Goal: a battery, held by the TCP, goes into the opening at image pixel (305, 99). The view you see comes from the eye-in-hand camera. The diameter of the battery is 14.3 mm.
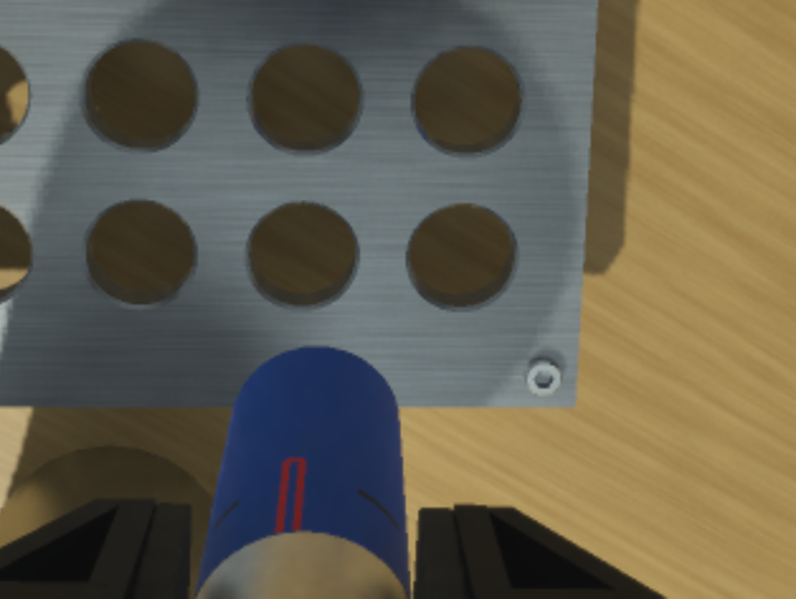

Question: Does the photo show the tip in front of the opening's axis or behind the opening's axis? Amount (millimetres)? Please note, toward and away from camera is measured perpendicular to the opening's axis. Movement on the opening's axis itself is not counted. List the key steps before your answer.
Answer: Tip at [316, 422], opening at [305, 99]
Gap along the axis ≈ 74.3 mm
Pushed straight in, it lands at [327, 166]
Its miss has a component of 65.8 px away from the viewer
Scale that way ≈ 6.64 px/mm
Offset = 65.8 / 6.64 = 9.9 mm
Final answer: 9.9 mm behind

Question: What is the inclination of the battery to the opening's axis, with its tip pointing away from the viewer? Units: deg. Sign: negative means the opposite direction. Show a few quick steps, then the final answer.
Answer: Tip at [316, 422]
20 mm back along its center line: [305, 575]
If it were straight, that would be at [309, 571]
The difference has a component of 4.7 px away from the viewer
At about 13.5 px/mm, that's 4.7 / 13.5 = 0.3 mm
Its rear end leans asin(0.3 / 20) = 1° that way, so its tip points toward the viewer
Final answer: -1
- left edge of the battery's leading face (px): [232, 417]
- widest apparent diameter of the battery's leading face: 168 px
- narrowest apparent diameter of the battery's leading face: 155 px
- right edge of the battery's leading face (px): [399, 428]
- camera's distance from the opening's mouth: 17.3 cm
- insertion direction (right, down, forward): [-0.06, -0.14, 0.99]
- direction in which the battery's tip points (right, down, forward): [-0.04, -0.16, 0.99]
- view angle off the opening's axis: 14°
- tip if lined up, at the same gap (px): [278, 309]
